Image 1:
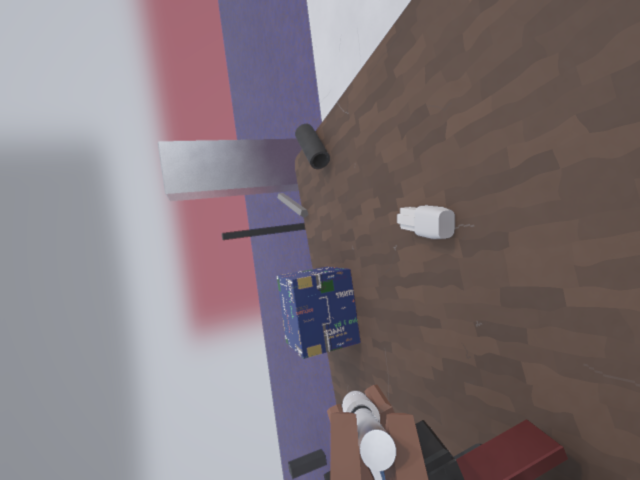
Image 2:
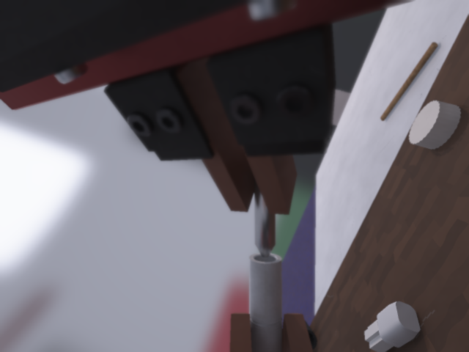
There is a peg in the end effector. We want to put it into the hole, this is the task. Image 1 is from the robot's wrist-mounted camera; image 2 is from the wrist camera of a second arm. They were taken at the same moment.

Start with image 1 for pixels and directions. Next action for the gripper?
It's lined up and straight, so slide it straight in.
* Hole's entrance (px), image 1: (362, 418)
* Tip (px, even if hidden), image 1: (362, 419)
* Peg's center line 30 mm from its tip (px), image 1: (375, 445)
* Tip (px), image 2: (265, 256)
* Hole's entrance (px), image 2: (265, 257)
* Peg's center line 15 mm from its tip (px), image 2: (264, 206)
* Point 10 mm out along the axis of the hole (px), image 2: (265, 224)
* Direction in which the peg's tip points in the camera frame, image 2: [0.00, 1.00, -0.01]
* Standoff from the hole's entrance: 0.5 mm
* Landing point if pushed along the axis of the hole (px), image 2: (265, 257)
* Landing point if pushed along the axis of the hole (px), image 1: (362, 419)
